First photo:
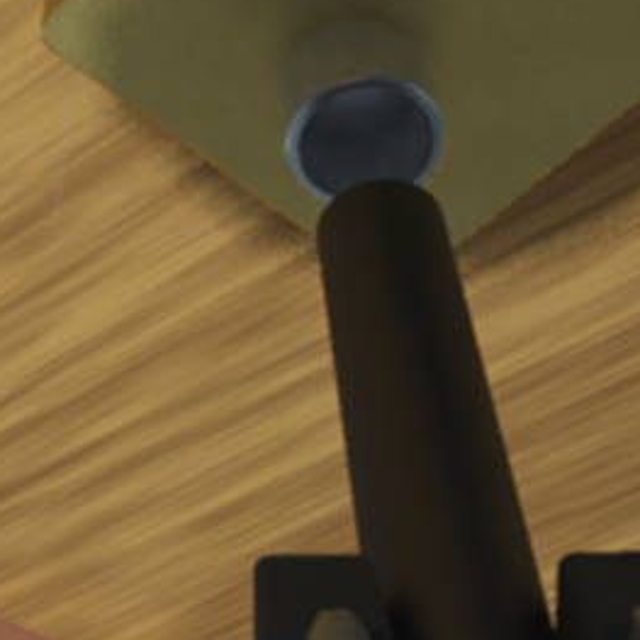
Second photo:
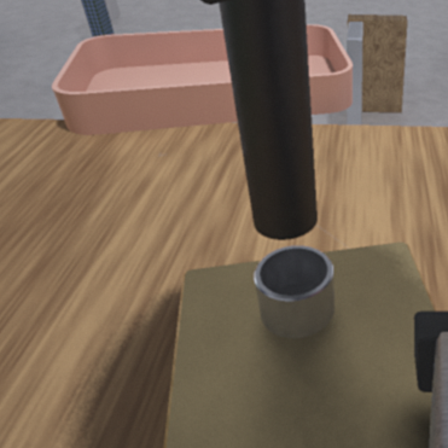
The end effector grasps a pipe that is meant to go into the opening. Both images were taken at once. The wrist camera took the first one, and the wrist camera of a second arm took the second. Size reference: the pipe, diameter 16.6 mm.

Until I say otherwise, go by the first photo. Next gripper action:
Shift the pipe 1 mm closer to the camera. Then push it straight in.
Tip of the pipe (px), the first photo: [380, 231]
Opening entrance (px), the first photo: [365, 146]
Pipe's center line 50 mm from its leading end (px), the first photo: [441, 536]
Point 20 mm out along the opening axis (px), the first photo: [383, 234]
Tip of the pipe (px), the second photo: [285, 219]
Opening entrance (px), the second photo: [294, 270]
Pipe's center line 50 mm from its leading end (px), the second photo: [264, 24]
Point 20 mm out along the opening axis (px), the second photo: [288, 214]
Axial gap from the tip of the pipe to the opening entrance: 18 mm
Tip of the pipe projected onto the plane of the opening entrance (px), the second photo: [291, 268]
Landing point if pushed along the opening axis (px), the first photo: [364, 153]

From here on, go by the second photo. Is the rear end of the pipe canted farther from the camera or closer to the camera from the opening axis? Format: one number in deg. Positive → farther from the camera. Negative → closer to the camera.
0

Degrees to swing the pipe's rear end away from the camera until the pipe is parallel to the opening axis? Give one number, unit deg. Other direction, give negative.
0
